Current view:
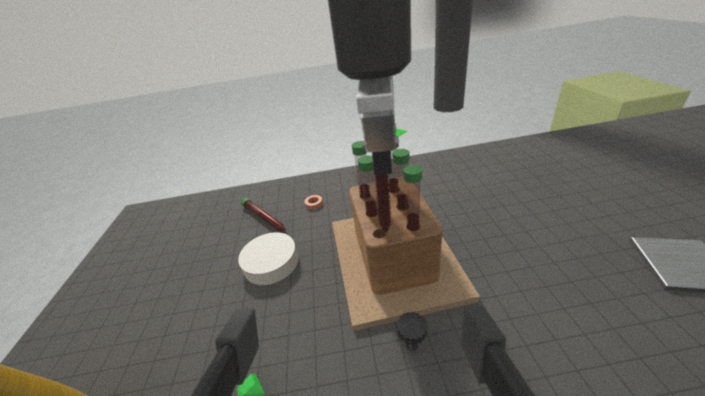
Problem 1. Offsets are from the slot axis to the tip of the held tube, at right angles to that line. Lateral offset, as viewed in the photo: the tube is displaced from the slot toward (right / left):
Right
